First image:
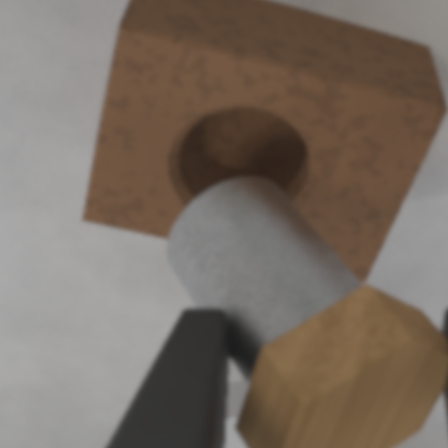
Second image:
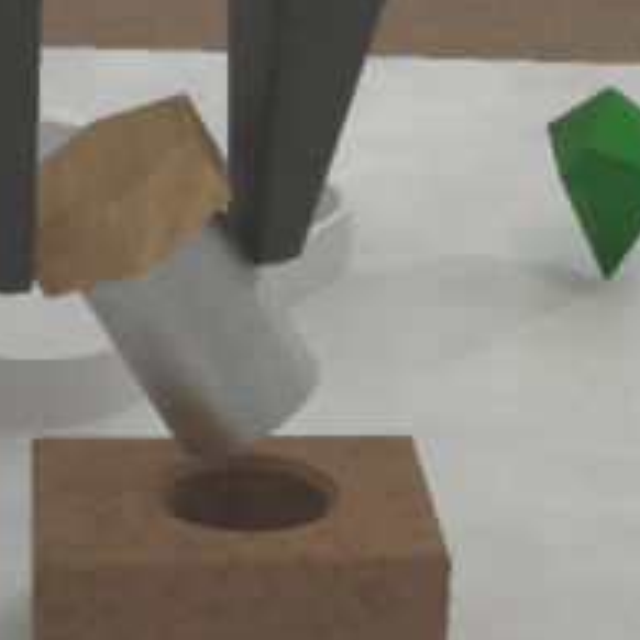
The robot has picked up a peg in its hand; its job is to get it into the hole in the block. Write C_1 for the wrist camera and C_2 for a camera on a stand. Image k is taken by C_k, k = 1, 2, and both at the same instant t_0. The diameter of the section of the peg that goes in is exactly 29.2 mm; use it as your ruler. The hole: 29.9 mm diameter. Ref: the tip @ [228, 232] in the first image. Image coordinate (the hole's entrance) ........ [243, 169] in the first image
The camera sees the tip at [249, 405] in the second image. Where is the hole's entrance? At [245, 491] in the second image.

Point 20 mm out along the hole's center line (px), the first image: [238, 225]
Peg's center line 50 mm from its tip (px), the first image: [355, 401]
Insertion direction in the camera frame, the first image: [-0.03, -0.69, 0.72]
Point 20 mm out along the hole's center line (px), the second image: [249, 388]
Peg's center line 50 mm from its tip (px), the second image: [110, 185]
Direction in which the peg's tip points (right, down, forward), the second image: [0.47, 0.78, 0.41]
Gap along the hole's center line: 13.6 mm
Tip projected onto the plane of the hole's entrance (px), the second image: [246, 474]
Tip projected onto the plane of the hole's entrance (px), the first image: [231, 194]

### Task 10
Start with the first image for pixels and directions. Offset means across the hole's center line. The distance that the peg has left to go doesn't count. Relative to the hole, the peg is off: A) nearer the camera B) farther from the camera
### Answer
B

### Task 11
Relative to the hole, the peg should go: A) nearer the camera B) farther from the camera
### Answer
A

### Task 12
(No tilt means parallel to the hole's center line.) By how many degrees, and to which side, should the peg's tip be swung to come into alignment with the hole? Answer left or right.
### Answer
31 degrees, right

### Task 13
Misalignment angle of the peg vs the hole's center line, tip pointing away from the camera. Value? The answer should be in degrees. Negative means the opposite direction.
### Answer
-3
